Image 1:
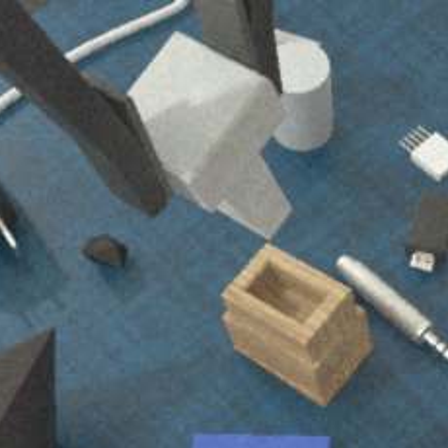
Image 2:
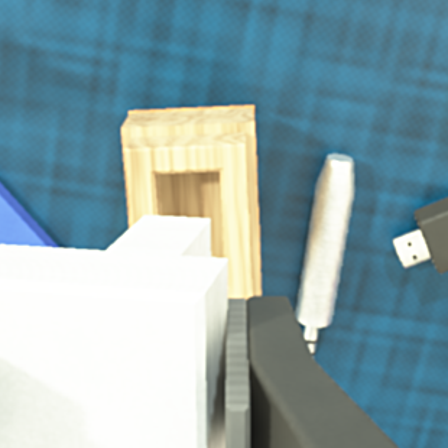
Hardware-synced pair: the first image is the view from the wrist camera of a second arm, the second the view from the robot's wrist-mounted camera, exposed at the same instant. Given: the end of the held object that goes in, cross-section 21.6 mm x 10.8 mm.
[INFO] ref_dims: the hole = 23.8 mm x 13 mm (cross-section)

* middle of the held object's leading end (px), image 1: [252, 207]
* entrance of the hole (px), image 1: [285, 291]
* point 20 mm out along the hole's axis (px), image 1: [273, 251]
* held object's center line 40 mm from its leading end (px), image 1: [191, 117]
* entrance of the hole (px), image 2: [190, 230]
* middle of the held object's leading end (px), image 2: [178, 280]
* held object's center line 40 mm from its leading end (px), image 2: [96, 386]
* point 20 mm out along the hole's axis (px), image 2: [186, 262]
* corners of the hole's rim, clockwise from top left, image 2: [154, 174], [219, 172], [225, 284], [162, 287]
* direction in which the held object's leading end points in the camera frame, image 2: [0.19, -0.26, 0.95]
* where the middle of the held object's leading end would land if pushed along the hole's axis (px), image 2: [188, 216]
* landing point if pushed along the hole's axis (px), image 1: [278, 287]

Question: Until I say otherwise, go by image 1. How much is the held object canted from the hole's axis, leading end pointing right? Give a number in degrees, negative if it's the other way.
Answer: +10

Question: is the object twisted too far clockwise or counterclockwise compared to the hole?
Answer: clockwise

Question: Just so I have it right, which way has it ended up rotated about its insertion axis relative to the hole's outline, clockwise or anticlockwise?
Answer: Clockwise

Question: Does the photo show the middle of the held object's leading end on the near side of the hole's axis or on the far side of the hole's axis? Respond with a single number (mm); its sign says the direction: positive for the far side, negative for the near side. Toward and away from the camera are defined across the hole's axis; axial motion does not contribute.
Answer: +2.3

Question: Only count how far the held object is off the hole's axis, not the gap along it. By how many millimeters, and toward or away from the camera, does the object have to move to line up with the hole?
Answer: 2.3 mm toward the camera.

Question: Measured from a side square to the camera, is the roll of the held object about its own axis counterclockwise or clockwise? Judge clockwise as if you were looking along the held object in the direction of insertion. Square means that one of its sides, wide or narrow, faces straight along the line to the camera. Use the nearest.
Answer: counterclockwise

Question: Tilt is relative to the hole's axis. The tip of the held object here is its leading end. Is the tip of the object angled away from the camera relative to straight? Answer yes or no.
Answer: yes

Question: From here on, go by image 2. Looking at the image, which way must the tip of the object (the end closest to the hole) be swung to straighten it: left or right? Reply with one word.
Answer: left
